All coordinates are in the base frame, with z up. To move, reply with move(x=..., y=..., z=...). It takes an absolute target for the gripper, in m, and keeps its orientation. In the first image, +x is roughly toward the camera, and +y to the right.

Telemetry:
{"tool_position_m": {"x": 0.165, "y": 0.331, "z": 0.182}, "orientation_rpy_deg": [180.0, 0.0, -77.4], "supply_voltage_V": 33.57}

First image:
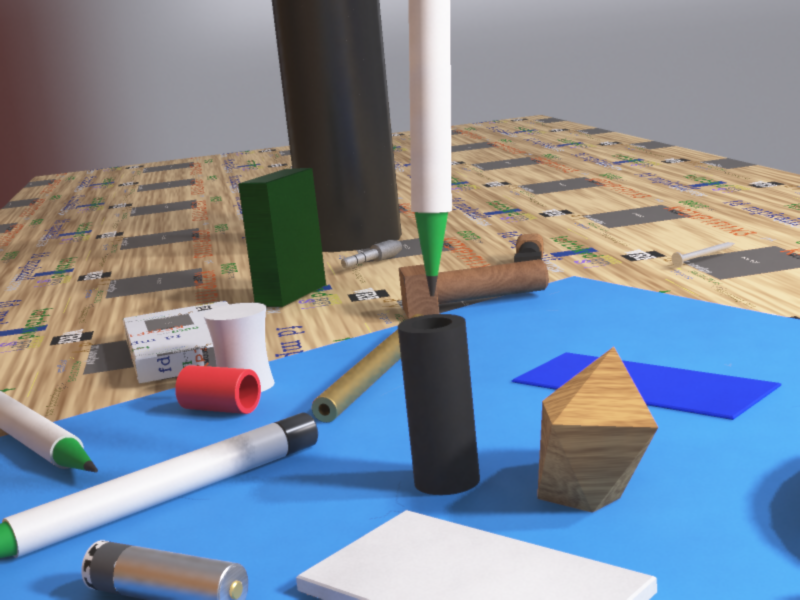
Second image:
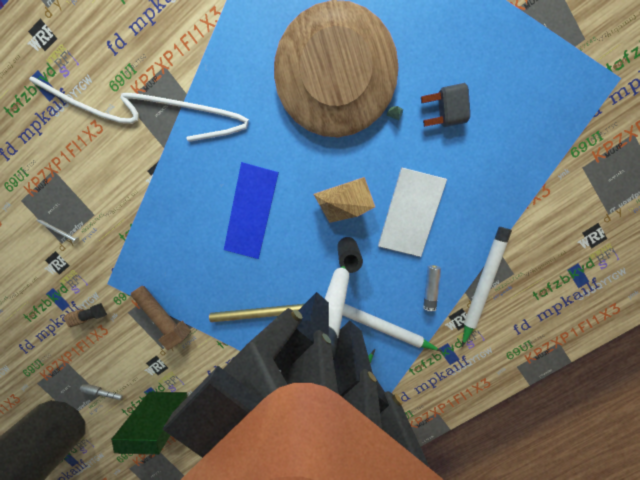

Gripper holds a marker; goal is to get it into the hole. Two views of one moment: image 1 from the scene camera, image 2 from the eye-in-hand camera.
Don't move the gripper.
move(x=0.165, y=0.331, z=0.182)

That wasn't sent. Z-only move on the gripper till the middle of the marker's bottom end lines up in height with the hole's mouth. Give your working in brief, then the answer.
Now at {"x": 0.165, "y": 0.331, "z": 0.182}
Move by {"x": 0.000, "y": 0.000, "z": -0.007}
x: 0.165 + 0.000 = 0.165
y: 0.331 + 0.000 = 0.331
z: 0.182 - 0.007 = 0.175
Answer: move(x=0.165, y=0.331, z=0.175)
